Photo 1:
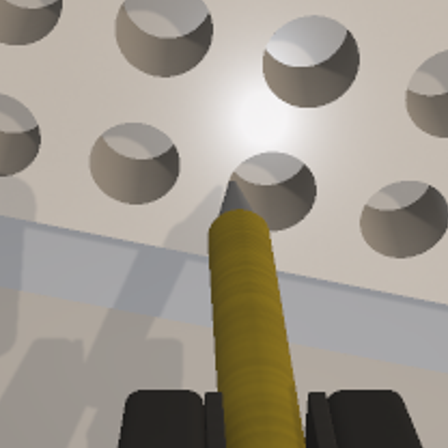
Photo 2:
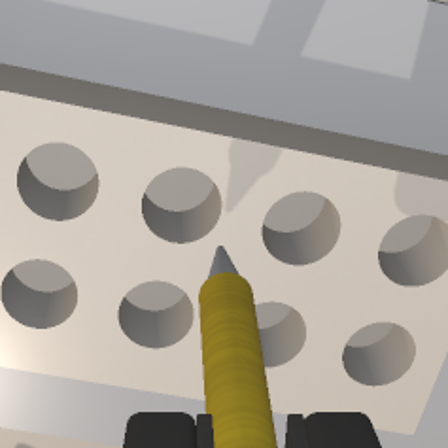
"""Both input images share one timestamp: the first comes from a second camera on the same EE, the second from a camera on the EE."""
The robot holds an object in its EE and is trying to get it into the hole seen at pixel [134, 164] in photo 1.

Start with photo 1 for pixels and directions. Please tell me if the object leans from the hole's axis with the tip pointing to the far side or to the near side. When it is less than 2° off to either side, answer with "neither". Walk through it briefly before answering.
If it were straight, the object would be seen about 28° from end-on
It's seen about 25° from end-on
Its back end leans 28 - 25 = 3° to the near side, so its tip points to the far side
Answer: far side
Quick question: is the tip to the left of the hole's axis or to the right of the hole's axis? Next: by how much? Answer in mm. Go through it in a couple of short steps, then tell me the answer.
Tip at (232, 184), hole at (134, 164)
Gap along the axis ≈ 7.7 mm
Pushed straight in, it lands at (231, 162)
Its miss has a component of 96.9 px right
Scale that way ≈ 6.08 px/mm
Offset = 96.9 / 6.08 = 15.9 mm
Answer: right, 15.9 mm
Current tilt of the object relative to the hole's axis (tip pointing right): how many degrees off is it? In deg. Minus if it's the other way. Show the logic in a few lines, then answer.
Tip at (232, 184)
50 mm back along its center line: (253, 362)
If it were straight, that would be at (239, 379)
The difference has a component of 12.3 px right
At about 8.28 px/mm, that's 12.3 / 8.28 = 1.5 mm
Its back end leans asin(1.5 / 50) = 2° that way, so its tip points left
Answer: -2
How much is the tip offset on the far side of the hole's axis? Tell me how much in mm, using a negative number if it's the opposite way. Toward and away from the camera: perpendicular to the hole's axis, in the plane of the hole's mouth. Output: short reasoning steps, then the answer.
Photo 1: tip at (232, 184), hole at (134, 164)
Photo 2: tip at (220, 249), hole at (301, 229)
Let g be the gap along the axis, d the offset away from photo 1's camera, and s the offset to the right in photo 1
s ≈ 15.9 mm
In photo 1 it looks 1.2 mm out along the axis: 0.46 g + 0.89 d - 0.08 s = 1.2
In photo 2 it looks -2.4 mm out along the axis: 0.41 g - 0.82 d - 0.4 s = -2.4
Solving: g = 7.5 mm, d = -1.1 mm
Answer: -1.1
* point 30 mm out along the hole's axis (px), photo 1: (123, 260)
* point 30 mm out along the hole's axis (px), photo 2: (329, 298)
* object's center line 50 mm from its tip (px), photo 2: (238, 408)
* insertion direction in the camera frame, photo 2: [-0.03, -0.49, 0.87]
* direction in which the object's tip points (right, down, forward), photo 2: [0.00, -0.54, 0.84]
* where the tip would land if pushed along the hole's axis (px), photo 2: (217, 233)
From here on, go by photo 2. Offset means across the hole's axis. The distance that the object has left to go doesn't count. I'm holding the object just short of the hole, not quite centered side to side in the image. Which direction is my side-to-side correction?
Rightward.
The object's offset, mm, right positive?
-15.3 mm
